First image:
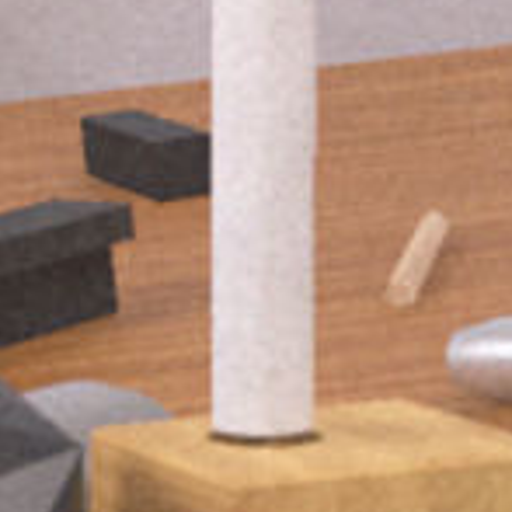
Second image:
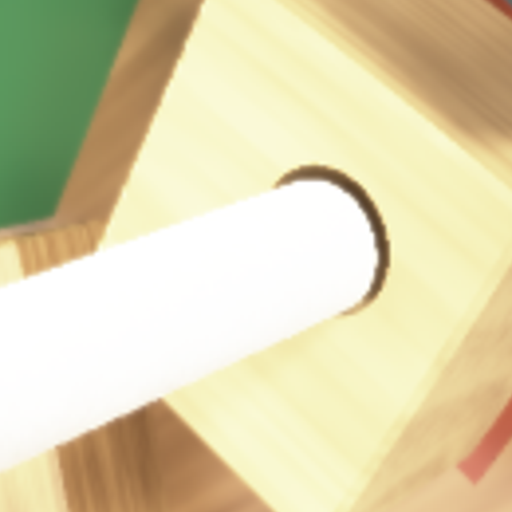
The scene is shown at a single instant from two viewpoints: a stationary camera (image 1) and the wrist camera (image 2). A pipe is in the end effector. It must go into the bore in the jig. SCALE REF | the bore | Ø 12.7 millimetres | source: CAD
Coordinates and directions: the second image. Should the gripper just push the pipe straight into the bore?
Yes. It's lined up and straight, so guide it straight in.
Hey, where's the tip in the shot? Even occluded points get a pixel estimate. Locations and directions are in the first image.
(262, 425)
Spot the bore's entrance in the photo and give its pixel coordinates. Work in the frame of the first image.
(264, 436)
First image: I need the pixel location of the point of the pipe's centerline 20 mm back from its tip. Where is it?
(262, 241)
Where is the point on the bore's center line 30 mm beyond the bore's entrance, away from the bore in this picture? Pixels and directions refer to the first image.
(265, 158)
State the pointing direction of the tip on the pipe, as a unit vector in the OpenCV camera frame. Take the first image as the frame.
[0.00, 0.98, 0.17]
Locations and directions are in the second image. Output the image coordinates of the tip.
(319, 246)
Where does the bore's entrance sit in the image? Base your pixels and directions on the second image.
(323, 241)
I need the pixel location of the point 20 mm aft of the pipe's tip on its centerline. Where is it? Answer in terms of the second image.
(159, 312)
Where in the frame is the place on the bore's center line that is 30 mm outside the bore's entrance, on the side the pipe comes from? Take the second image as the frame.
(71, 345)
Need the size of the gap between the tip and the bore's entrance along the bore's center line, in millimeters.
1.2 mm
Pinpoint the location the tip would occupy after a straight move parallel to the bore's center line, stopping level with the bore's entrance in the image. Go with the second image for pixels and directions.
(327, 243)
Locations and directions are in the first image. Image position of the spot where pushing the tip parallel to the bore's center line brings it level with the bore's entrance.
(262, 436)
